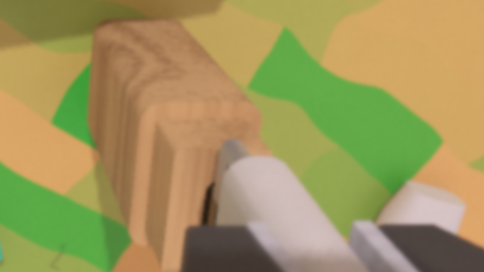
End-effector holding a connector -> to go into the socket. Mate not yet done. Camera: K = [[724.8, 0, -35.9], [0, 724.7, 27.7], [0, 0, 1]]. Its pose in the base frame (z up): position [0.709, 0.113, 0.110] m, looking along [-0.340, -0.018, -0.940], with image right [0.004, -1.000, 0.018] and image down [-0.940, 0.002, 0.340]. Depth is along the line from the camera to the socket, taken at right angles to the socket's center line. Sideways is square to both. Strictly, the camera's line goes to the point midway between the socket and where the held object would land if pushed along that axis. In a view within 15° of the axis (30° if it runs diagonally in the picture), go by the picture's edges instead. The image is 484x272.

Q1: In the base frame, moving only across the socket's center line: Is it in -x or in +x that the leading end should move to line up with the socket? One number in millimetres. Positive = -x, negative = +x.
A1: 7.0
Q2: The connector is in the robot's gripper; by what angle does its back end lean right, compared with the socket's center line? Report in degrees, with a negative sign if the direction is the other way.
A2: -2
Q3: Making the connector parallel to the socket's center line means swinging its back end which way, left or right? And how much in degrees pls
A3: Right, 2 deg
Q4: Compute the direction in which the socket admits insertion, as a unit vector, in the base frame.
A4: [0.00, 0.00, -1.00]
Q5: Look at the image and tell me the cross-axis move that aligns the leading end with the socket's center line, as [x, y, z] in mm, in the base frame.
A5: [-7.0, -0.2, 0.0]
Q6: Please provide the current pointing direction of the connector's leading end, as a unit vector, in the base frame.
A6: [0.00, -0.04, -1.00]
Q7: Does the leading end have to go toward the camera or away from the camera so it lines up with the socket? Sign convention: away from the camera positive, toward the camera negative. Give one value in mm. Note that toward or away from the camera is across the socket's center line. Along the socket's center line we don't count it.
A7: 6.0
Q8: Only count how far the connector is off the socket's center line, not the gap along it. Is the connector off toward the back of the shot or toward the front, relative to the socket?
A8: Toward the front
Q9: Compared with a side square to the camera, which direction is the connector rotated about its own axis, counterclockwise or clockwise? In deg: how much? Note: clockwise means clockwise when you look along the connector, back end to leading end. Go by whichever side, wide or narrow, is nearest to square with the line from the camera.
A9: Clockwise, 34 deg
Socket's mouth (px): x=215, y=213
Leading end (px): x=227, y=170
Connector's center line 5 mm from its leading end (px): x=243, y=196
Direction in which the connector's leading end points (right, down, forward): [0.02, -0.34, 0.94]
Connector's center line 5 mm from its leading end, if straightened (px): x=245, y=196
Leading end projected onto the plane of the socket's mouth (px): x=220, y=160
